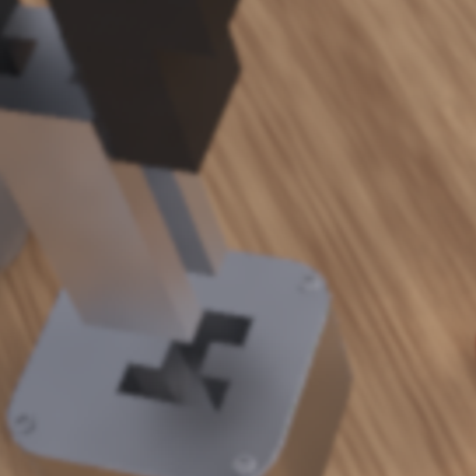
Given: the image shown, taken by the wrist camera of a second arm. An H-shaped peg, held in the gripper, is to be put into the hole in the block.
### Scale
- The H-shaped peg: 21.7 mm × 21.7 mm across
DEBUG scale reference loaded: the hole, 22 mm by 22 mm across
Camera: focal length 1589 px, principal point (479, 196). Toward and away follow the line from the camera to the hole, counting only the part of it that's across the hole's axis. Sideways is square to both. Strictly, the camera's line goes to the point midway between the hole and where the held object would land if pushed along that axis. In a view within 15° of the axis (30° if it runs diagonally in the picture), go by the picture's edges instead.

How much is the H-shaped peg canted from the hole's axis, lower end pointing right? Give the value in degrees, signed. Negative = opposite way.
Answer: 0
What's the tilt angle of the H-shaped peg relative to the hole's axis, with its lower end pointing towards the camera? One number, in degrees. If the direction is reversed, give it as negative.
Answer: 1
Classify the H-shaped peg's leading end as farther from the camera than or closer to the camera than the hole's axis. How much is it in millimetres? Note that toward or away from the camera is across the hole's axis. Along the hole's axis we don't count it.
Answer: 4.1 mm farther
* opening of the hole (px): (185, 354)
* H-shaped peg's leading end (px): (156, 285)
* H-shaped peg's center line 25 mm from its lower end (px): (121, 209)
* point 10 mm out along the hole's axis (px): (174, 328)
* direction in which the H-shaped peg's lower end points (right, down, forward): [0.09, 0.59, 0.80]
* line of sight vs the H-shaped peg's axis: 37°
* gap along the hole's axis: 19.6 mm
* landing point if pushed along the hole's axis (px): (180, 338)
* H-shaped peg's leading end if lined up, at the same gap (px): (162, 302)
